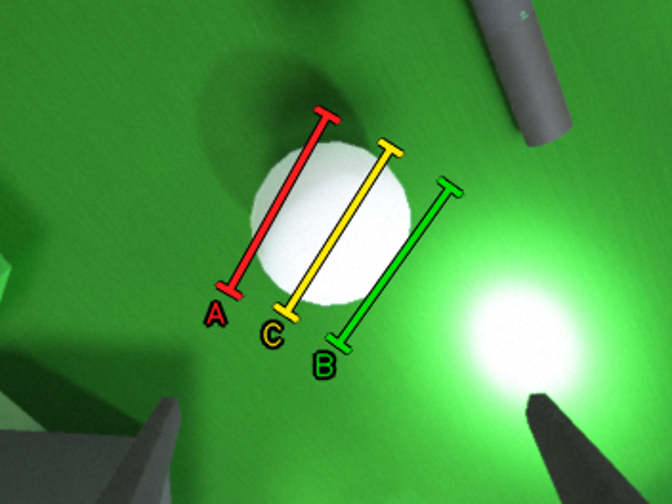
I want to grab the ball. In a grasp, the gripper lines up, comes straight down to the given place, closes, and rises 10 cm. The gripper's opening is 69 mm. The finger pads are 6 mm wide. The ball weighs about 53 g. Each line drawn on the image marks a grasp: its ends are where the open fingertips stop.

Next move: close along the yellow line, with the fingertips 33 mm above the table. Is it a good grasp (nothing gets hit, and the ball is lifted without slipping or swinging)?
Yes
